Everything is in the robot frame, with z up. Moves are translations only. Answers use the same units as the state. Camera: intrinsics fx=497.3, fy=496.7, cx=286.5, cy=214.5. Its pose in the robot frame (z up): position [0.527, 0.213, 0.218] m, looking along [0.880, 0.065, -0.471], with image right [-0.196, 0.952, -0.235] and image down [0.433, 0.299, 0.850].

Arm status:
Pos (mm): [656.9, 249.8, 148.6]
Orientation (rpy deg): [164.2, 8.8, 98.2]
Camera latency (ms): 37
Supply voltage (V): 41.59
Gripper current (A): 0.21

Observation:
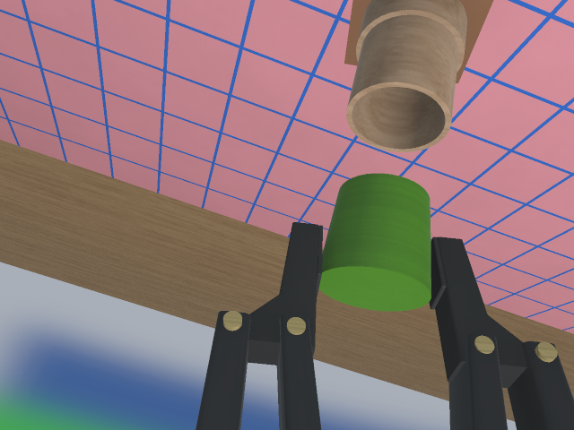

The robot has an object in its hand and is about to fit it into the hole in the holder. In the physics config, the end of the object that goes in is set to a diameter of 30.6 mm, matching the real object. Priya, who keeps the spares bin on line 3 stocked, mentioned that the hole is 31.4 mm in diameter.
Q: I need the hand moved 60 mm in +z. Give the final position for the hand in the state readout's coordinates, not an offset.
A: [656.9, 249.8, 208.6]
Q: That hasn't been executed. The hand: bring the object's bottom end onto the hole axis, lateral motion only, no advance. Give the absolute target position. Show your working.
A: Now at [656.9, 249.8, 148.6]
Move by [-1.0, -0.1, 0.0]
x: 656.9 - 1.0 = 655.9
y: 249.8 - 0.1 = 249.7
z: 148.6 + 0.0 = 148.6
=> [655.9, 249.7, 148.6]
